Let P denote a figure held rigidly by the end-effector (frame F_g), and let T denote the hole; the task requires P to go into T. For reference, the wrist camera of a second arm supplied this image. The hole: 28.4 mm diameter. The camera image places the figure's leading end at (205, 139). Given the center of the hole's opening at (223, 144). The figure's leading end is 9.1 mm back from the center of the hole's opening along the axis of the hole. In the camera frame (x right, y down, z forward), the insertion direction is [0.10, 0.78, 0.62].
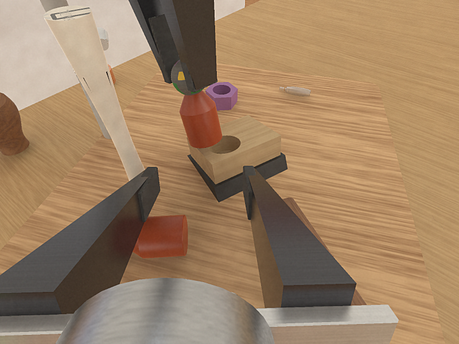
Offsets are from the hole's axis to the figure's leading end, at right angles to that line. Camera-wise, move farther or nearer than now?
Farther
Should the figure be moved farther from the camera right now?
Yes
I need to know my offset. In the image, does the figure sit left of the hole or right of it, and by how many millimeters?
Left of it, 14.1 mm
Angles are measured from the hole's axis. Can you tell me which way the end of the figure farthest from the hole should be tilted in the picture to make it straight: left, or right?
Right
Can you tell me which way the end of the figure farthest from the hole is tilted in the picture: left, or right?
Left
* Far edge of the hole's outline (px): (222, 135)
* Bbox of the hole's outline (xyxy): [207, 135, 240, 153]
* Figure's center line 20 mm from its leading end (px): (199, 116)
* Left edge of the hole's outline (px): (207, 146)
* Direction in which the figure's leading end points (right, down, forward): [0.17, 0.78, 0.60]
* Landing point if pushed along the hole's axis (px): (207, 148)
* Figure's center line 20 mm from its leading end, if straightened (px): (201, 116)
